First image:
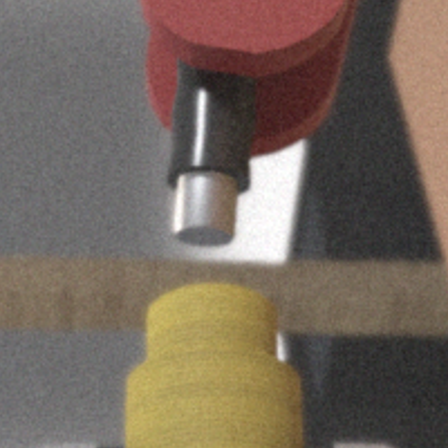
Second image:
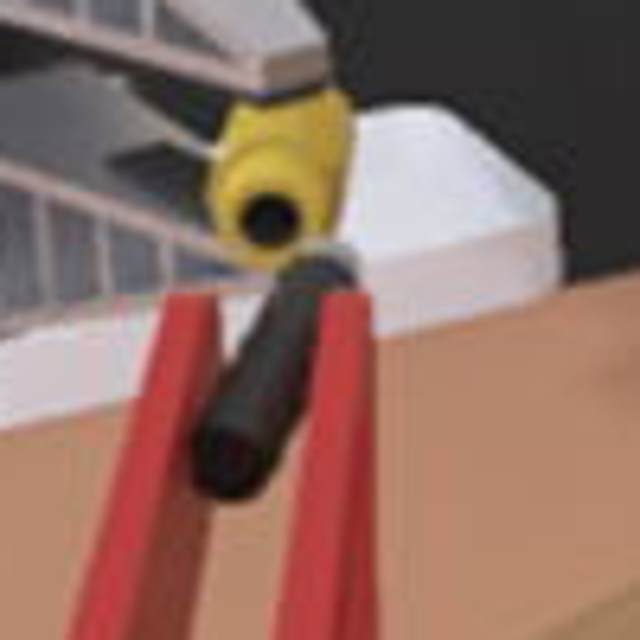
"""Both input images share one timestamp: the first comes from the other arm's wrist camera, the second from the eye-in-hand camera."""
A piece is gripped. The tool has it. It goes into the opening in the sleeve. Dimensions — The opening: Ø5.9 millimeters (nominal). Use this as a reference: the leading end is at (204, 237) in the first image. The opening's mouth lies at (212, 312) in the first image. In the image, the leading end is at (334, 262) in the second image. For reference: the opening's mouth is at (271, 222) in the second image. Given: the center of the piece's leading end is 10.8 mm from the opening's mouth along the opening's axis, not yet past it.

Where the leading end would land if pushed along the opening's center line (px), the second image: (342, 216)
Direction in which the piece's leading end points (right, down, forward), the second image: [0.15, -0.39, 0.91]
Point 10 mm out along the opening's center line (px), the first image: (210, 204)
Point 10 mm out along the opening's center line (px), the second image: (260, 265)

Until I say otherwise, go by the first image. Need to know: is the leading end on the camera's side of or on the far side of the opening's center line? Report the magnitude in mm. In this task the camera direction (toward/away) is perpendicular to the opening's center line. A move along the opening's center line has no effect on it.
Far side, 6.7 mm

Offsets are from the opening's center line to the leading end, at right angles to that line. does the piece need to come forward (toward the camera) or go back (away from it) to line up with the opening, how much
forward, 6.7 mm

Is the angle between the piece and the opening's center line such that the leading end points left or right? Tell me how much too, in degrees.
Left, 4.8 degrees

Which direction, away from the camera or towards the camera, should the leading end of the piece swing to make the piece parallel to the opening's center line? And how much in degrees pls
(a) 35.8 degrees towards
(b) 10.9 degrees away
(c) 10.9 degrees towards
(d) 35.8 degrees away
c

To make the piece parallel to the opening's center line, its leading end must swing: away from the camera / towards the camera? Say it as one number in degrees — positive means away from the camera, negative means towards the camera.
-10.9

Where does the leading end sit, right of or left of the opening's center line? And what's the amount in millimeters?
Left, 0.6 mm
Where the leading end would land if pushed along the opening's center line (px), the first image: (205, 348)
